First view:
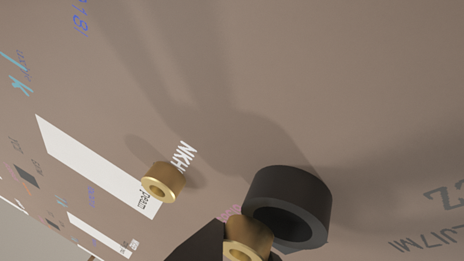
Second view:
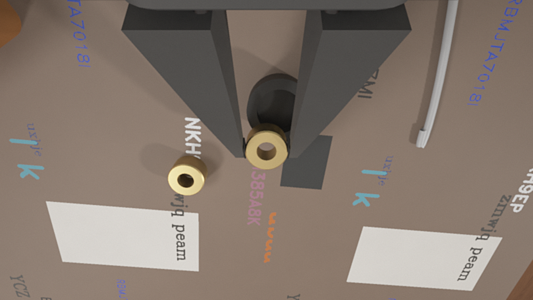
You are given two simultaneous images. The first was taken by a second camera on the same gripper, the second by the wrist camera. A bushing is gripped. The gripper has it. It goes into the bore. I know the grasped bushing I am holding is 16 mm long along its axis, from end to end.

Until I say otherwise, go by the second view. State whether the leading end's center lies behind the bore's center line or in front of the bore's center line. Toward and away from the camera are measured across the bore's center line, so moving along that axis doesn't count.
Behind

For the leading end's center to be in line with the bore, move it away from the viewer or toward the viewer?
Toward

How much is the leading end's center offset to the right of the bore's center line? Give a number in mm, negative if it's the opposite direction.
-10.2

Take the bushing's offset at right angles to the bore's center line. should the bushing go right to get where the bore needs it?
yes
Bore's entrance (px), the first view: [281, 225]
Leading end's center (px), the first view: [250, 229]
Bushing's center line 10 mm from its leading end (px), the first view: [244, 245]
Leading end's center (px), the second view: [266, 142]
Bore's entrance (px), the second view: [279, 112]
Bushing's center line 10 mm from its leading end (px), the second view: [266, 147]
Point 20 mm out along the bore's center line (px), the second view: [280, 121]
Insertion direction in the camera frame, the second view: [0.00, -0.42, 0.91]
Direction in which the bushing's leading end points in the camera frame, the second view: [0.00, -0.42, 0.91]
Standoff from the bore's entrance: 0.2 mm
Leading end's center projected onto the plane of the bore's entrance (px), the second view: [266, 141]
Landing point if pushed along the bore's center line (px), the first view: [250, 228]
